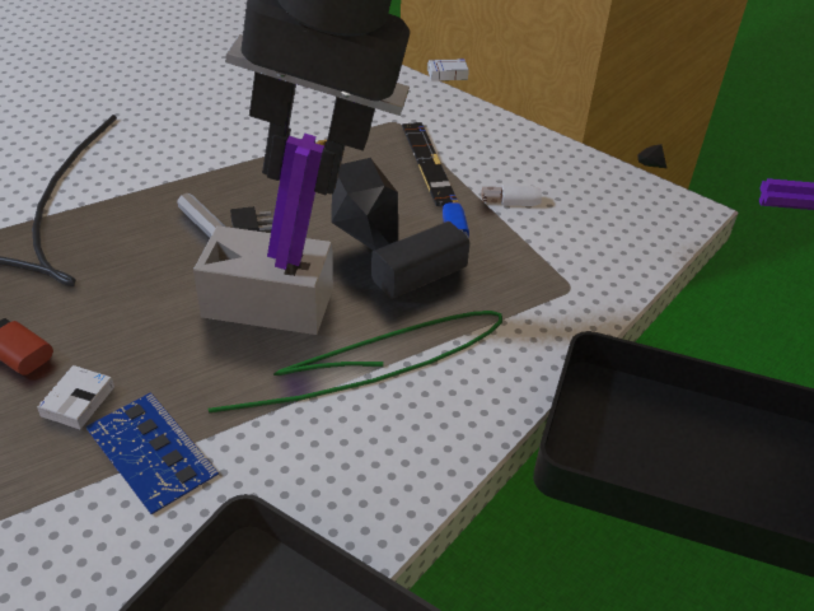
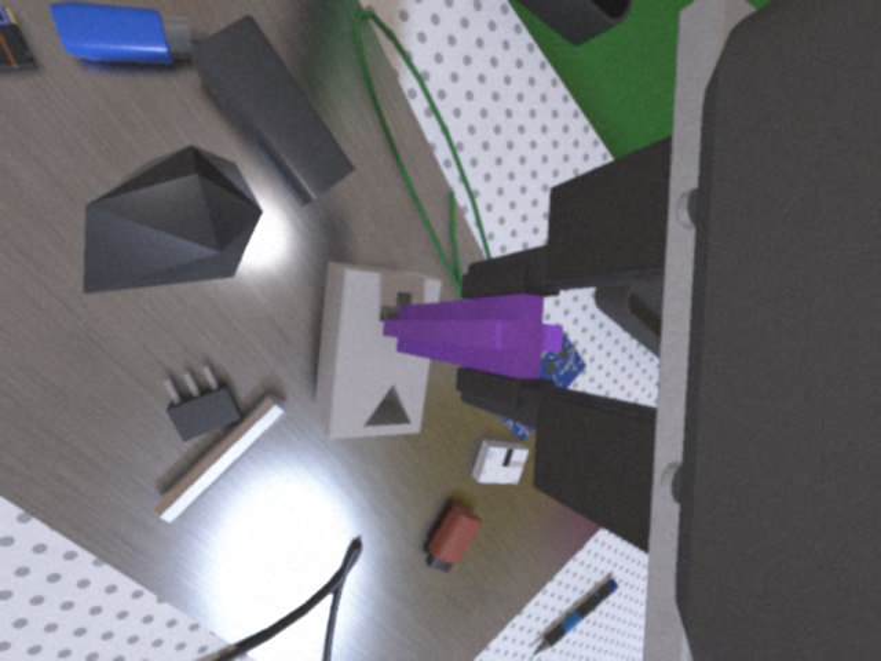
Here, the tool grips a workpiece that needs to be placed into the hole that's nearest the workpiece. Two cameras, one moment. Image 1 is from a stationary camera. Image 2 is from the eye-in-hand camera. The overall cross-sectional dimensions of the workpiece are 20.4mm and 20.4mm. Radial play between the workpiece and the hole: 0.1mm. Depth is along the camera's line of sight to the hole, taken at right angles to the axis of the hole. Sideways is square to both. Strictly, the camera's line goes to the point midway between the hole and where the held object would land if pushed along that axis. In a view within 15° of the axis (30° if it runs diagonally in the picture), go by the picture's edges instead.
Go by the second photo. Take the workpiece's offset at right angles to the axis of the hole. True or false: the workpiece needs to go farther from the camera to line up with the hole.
False
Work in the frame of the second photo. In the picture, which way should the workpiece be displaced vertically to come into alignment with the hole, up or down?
Up
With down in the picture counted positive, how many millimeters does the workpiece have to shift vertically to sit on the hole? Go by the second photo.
-5 mm
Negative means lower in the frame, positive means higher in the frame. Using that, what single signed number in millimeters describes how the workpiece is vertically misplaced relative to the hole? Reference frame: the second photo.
-5 mm
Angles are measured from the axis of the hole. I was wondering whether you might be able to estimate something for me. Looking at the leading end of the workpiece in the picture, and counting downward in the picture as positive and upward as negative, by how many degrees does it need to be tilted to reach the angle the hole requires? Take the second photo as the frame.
-10°
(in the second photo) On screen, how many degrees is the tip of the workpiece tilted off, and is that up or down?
10°, down
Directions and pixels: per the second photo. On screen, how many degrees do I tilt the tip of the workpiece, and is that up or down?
10°, up
